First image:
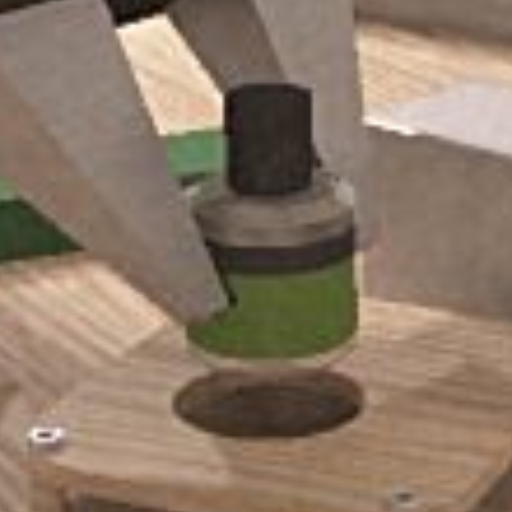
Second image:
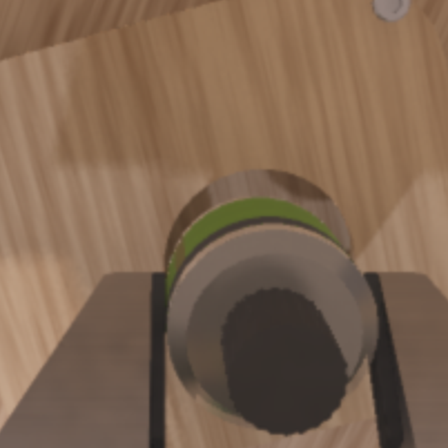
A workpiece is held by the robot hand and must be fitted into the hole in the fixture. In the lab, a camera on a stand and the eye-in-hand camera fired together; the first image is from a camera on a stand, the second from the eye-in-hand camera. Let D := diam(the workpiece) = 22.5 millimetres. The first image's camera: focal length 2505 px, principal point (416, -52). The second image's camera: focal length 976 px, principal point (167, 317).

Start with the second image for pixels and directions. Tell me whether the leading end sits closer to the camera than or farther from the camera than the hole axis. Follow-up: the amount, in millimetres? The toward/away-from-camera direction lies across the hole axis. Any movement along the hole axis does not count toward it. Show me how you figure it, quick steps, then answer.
The second image: leading end at (254, 280), hole at (259, 264)
The first image: leading end at (271, 353), hole at (269, 400)
Let g be the gap along the axis, d the offset away from the second image's camera, and s the offset to the right in the second image
s ≈ -1.2 mm
In the second image it looks 1.7 mm out along the axis: 0.26 g + 0.96 d + 0.02 s = 1.7
In the first image it looks 6.1 mm out along the axis: 0.92 g + 0.14 d - 0.37 s = 6.1
Solving: g = 6.1 mm, d = 0.1 mm
Answer: farther, 0.1 mm
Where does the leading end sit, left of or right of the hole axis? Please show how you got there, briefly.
Leading end at (254, 280), hole at (259, 264)
Gap along the axis ≈ 6.1 mm
Pushed straight in, it lands at (250, 268)
Its miss has a component of 9.2 px left
Scale that way ≈ 7.55 px/mm
Offset = 9.2 / 7.55 = 1.2 mm
Answer: left
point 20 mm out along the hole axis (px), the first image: (267, 256)
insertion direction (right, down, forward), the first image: [0.00, 0.97, 0.22]
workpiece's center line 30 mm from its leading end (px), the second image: (281, 361)
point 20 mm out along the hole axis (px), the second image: (275, 308)
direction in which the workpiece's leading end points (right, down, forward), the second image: [0.00, -0.30, 0.95]
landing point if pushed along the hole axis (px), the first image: (272, 397)
